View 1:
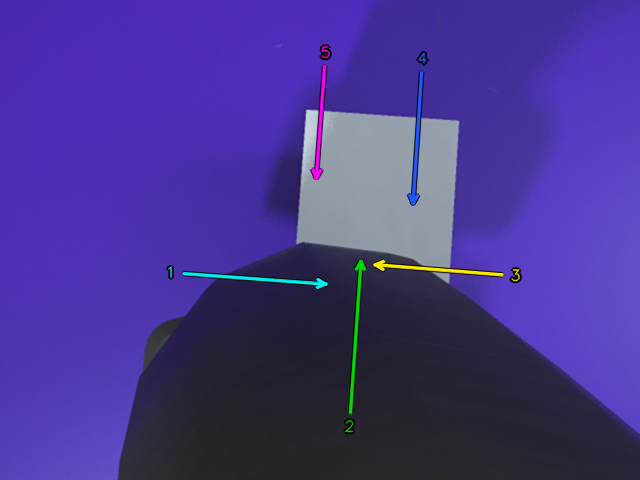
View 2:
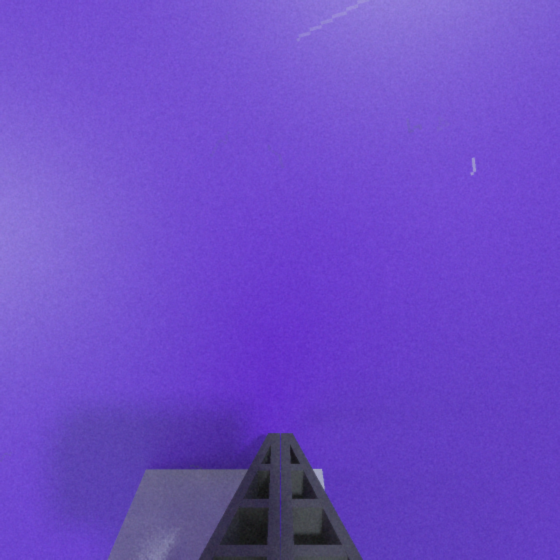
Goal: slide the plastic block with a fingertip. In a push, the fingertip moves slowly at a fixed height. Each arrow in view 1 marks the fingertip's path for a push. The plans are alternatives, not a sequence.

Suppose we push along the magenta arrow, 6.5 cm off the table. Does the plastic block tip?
No

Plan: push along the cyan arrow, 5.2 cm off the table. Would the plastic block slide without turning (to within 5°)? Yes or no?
No
